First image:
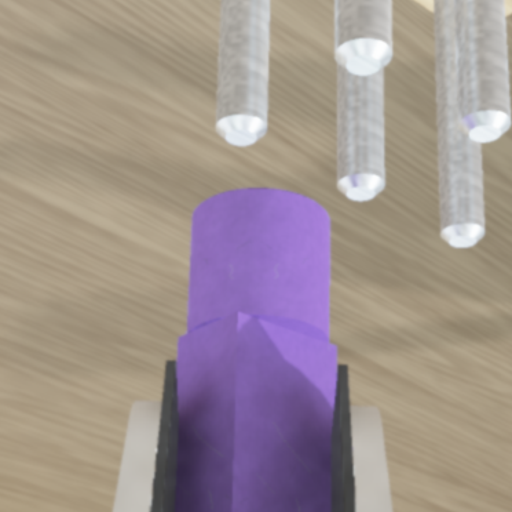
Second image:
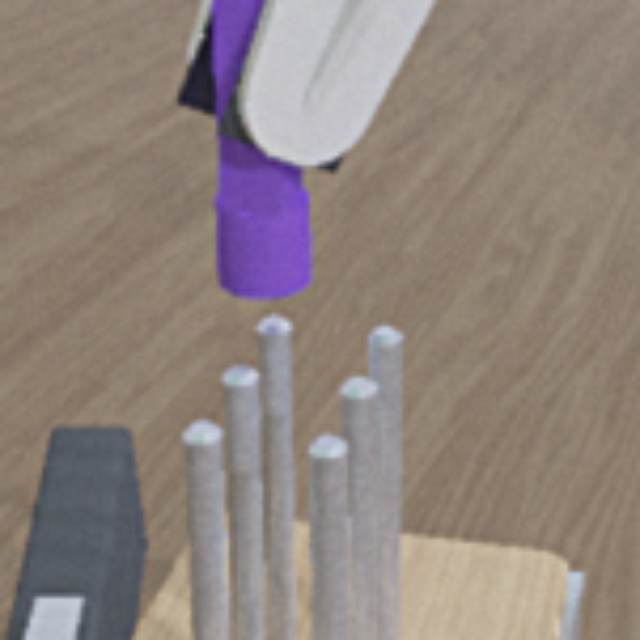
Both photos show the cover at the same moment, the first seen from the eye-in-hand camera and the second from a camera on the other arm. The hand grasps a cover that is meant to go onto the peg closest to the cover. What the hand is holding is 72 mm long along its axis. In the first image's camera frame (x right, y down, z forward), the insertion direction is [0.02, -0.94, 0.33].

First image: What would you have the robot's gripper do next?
Move the cover 3 mm to the left and 3 mm toward the viewer. Then push it straight on.
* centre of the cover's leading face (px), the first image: (260, 219)
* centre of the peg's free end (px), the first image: (241, 137)
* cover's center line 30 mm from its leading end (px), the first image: (254, 473)
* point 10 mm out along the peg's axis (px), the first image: (238, 215)
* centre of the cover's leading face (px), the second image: (264, 280)
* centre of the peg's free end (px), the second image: (273, 320)
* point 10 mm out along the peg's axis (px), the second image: (272, 267)
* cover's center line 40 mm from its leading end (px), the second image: (258, 52)
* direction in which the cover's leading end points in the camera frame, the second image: [-0.01, 0.94, 0.35]
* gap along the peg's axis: 9 mm
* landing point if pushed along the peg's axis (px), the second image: (265, 329)
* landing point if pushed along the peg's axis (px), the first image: (262, 149)
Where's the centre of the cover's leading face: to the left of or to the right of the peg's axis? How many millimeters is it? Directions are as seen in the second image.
left, 1 mm
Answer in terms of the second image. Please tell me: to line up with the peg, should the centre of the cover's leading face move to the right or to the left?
right
